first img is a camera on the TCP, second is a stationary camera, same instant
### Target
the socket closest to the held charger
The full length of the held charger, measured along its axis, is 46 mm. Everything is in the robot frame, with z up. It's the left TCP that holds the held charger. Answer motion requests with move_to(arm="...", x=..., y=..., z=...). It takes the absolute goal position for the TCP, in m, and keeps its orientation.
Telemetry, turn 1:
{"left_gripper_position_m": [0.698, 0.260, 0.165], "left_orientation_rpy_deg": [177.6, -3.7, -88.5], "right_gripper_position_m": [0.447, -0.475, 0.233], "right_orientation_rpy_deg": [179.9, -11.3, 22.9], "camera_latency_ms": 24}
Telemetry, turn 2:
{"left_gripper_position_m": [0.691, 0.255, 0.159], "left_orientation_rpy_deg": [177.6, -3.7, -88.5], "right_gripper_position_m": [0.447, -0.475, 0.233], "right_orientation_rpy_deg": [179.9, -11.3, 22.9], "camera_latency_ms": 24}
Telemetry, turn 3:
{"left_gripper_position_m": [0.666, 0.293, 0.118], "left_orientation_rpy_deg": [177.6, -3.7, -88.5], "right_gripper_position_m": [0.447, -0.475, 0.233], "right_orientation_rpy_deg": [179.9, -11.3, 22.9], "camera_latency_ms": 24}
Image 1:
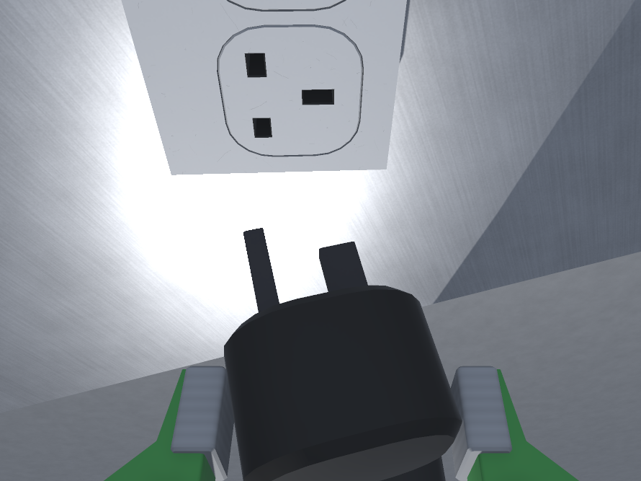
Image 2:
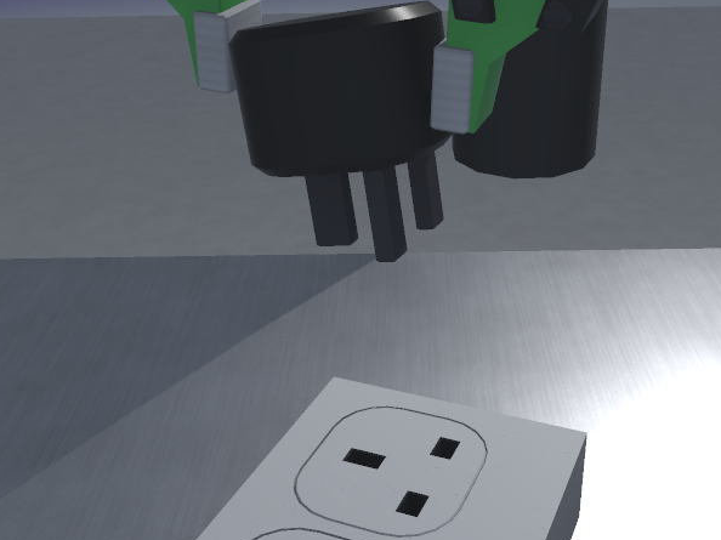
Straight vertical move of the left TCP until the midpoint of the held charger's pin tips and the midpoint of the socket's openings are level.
move_to(arm="left", x=0.666, y=0.293, z=0.057)
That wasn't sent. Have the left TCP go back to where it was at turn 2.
move_to(arm="left", x=0.691, y=0.255, z=0.159)
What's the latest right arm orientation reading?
[179.9, -11.3, 22.9]
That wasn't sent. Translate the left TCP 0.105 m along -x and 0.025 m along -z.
move_to(arm="left", x=0.561, y=0.293, z=0.093)
